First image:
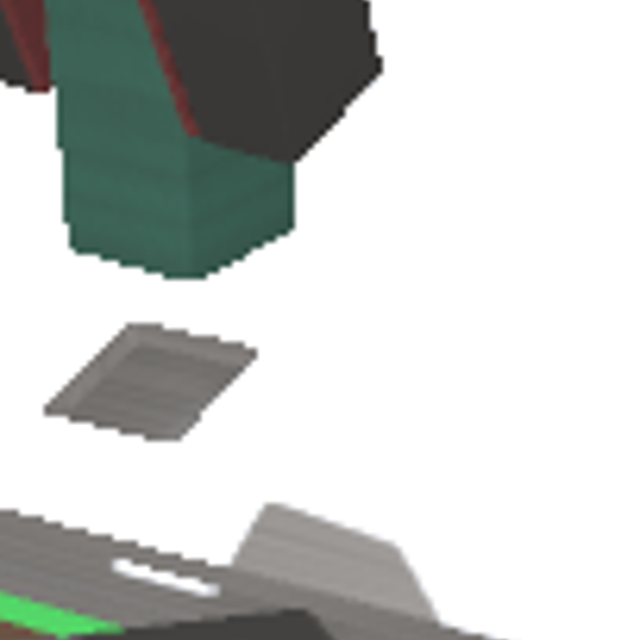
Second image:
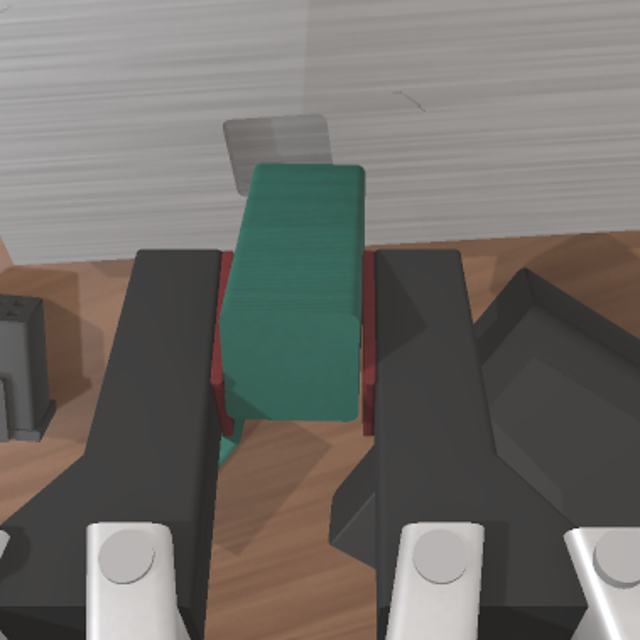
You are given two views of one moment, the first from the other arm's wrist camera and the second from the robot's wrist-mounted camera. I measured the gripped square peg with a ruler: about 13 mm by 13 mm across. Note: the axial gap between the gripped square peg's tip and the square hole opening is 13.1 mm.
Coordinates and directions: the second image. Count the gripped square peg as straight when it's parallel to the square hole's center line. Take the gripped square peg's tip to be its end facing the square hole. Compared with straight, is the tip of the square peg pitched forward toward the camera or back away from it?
The tip is pitched back away from the camera.
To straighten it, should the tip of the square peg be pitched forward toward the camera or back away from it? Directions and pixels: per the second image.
The tip should be pitched forward toward the camera.
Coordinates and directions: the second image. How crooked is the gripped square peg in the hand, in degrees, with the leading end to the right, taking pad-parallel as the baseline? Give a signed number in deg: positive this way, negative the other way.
2
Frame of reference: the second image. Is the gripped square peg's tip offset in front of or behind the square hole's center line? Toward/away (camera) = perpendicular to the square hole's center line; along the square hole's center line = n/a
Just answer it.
in front
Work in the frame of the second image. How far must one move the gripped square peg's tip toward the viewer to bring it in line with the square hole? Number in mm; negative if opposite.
-3.0
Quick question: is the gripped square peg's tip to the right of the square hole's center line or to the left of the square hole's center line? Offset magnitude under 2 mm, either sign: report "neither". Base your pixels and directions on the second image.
right
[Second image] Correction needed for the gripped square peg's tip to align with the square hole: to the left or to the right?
left
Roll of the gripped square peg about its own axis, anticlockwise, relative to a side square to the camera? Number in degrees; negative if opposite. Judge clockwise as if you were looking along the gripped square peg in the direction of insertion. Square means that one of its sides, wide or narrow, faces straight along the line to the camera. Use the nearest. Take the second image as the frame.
7
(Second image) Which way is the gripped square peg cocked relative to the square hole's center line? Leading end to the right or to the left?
right
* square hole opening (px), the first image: (152, 380)
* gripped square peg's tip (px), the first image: (182, 238)
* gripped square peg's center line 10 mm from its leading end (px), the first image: (173, 115)
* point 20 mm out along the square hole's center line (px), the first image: (96, 169)
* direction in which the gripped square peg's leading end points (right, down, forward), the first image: [0.06, 0.88, 0.47]
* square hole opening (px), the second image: (280, 157)
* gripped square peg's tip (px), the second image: (310, 212)
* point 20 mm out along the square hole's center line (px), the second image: (270, 269)
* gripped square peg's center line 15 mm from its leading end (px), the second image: (301, 282)
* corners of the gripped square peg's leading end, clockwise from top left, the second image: (253, 162), (365, 164), (364, 259), (258, 257)
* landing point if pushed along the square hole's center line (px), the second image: (314, 141)
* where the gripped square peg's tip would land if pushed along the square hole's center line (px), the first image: (216, 375)
